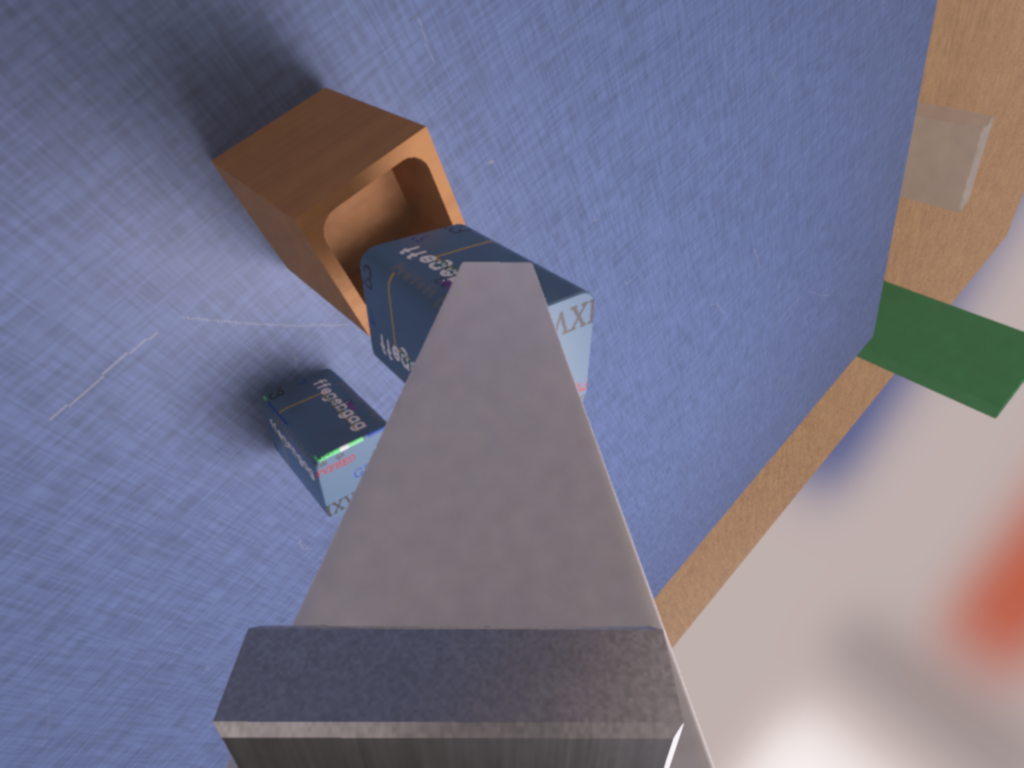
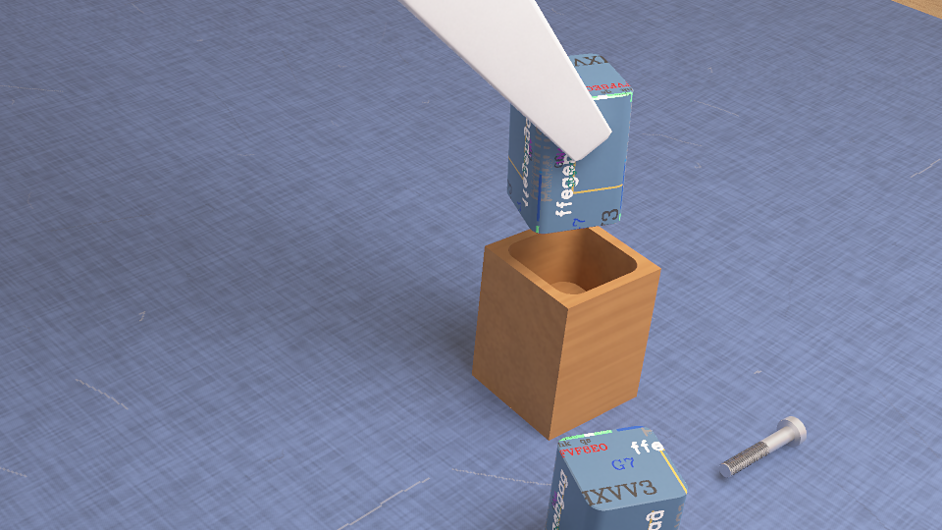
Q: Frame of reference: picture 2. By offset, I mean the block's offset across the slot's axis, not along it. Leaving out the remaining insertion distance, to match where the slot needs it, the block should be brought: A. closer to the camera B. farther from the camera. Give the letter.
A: B
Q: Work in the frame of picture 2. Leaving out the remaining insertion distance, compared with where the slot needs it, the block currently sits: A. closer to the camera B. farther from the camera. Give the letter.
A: A
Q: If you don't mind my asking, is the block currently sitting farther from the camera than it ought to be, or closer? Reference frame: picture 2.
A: closer
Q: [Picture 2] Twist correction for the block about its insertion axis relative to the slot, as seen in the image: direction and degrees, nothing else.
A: counterclockwise 22°
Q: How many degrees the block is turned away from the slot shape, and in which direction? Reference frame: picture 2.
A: 22° clockwise
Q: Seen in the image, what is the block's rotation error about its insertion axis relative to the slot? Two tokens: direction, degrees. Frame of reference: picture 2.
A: clockwise 22
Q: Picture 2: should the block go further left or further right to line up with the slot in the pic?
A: further right
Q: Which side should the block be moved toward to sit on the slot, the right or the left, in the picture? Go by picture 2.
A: right
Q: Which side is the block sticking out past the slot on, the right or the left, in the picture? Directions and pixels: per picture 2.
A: left
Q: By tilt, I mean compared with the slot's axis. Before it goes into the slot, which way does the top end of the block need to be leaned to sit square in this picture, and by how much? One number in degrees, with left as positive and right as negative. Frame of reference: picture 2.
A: -3°
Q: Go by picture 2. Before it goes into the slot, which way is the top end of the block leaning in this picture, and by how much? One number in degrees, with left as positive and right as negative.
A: 3°
